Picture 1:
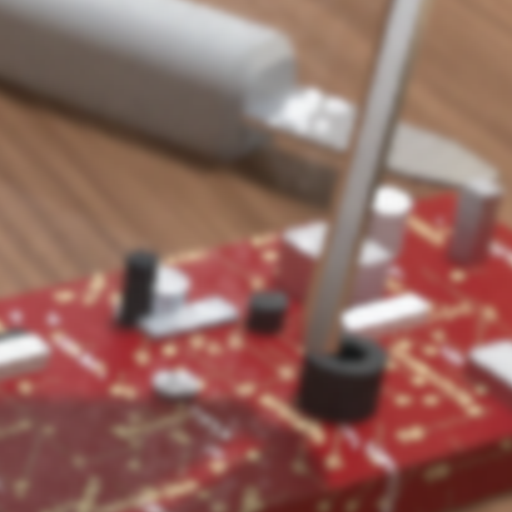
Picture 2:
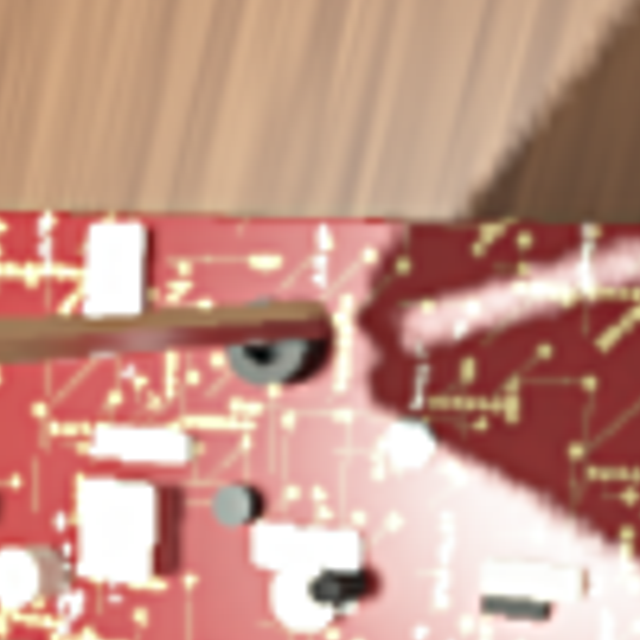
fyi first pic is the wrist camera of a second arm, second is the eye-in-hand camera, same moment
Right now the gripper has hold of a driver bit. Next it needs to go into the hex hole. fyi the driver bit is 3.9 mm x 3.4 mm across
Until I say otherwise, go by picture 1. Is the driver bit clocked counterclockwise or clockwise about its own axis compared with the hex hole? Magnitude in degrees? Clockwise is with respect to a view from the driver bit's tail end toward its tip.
Unclear from this view: somewhere between 30° clockwise and 8° counterclockwise. A closer look or another angle would help.

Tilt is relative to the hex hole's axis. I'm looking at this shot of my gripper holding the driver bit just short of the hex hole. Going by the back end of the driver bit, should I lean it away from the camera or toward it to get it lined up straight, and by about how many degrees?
Toward the camera, 11°

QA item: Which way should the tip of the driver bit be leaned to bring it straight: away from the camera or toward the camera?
The tip should be leaned 11° away from the camera.

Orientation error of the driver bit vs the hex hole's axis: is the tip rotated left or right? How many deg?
Left, 4°

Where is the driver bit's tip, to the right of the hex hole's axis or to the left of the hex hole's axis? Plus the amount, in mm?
Left, 3.0 mm

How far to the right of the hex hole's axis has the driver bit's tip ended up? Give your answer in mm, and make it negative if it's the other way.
-3.0

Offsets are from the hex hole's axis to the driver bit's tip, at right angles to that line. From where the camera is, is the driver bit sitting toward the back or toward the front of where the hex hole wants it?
front

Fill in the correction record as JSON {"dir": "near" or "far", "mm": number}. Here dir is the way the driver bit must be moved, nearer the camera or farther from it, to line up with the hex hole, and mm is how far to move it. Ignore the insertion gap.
{"dir": "far", "mm": 6.2}
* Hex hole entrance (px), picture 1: [346, 351]
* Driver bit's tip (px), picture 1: [315, 348]
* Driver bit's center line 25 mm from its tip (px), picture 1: [386, 81]
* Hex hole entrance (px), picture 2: [263, 342]
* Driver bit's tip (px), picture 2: [316, 319]
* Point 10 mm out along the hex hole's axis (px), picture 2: [215, 340]
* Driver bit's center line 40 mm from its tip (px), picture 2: [11, 341]
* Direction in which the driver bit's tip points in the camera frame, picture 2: [0.64, -0.14, 0.75]
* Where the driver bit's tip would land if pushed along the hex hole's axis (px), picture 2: [328, 320]
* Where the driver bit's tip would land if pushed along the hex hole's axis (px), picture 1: [309, 376]
